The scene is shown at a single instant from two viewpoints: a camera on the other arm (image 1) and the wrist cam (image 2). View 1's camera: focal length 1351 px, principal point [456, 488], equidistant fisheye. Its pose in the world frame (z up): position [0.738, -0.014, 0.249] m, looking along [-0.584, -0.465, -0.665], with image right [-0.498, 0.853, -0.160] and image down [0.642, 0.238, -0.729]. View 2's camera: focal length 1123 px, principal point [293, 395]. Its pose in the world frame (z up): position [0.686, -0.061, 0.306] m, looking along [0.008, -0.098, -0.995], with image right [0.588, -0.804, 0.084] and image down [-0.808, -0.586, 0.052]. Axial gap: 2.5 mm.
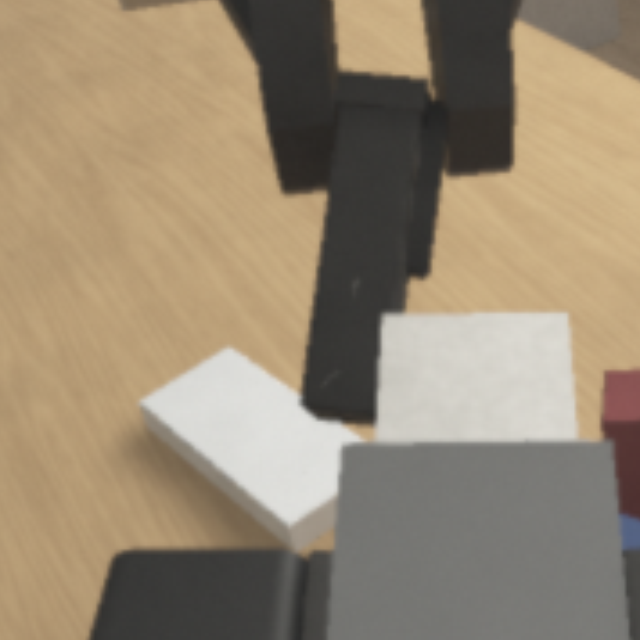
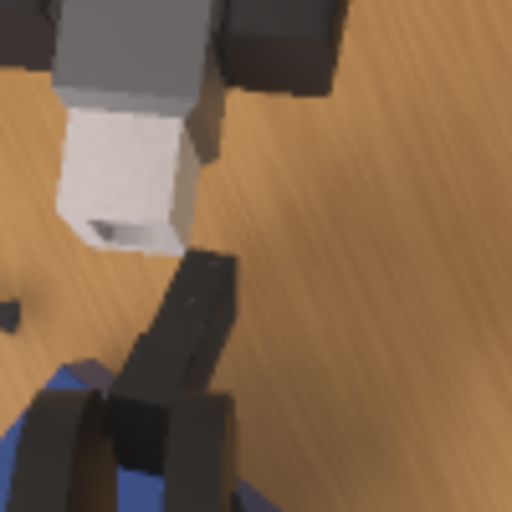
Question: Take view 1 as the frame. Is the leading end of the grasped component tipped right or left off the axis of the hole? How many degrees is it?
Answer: left, 5°
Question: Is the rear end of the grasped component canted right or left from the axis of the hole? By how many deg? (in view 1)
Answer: right, 5°
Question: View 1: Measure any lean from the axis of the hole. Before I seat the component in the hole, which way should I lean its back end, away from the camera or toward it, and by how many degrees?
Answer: Away from the camera, by 37 degrees.
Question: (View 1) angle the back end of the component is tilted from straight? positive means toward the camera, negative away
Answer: +37°
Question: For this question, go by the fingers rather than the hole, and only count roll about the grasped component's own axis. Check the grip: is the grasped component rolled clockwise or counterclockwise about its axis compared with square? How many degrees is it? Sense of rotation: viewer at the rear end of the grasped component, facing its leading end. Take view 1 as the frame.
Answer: clockwise, 2°
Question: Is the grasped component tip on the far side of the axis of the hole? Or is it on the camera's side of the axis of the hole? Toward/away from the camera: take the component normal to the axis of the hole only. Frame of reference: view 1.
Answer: far side
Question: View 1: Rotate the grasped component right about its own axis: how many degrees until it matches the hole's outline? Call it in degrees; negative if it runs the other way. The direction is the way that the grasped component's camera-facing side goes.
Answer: -2
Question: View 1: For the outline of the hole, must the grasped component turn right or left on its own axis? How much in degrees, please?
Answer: left, 2°
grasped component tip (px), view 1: [346, 419]
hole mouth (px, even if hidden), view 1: [476, 395]
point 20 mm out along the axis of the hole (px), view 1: [473, 180]
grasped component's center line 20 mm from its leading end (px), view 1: [387, 108]
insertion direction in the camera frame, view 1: [0.00, 0.78, -0.63]
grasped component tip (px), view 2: [213, 281]
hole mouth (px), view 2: [126, 234]
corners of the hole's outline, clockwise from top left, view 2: [85, 219], [148, 225], [164, 249], [105, 243]
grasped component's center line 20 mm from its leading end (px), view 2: [144, 433]
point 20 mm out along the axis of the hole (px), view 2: [97, 450]
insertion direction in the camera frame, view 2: [0.11, -0.99, 0.10]
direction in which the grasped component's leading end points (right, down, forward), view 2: [0.24, -0.71, 0.66]
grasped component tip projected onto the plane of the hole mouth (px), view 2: [216, 255]
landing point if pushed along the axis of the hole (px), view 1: [343, 450]
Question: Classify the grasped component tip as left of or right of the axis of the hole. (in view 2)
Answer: right
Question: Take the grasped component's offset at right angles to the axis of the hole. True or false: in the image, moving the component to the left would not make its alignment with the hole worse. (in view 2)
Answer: True
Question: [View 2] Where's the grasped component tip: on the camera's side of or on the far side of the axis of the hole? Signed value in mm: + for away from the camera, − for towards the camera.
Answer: 3.1
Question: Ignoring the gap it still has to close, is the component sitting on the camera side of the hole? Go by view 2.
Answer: No
